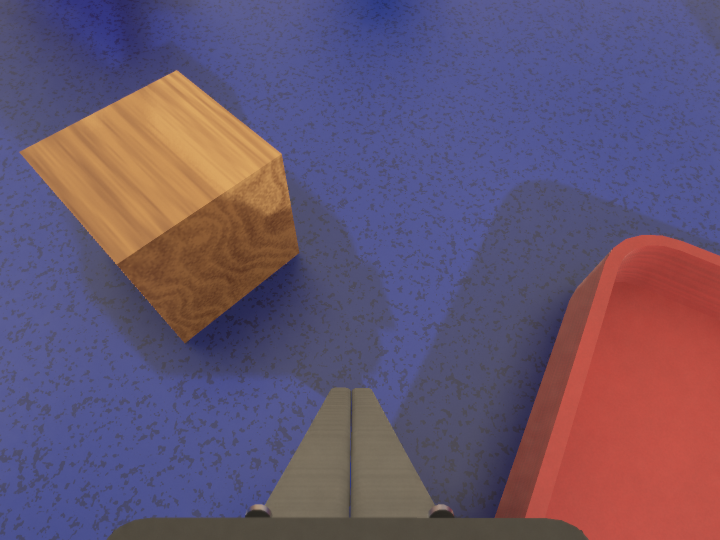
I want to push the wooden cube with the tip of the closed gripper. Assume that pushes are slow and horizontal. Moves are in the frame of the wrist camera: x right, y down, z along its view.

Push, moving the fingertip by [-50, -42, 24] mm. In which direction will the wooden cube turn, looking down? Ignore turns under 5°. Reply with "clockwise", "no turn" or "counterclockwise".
no turn

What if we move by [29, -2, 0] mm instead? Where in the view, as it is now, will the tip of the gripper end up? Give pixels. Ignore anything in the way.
[437, 390]

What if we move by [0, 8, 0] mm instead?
[351, 422]
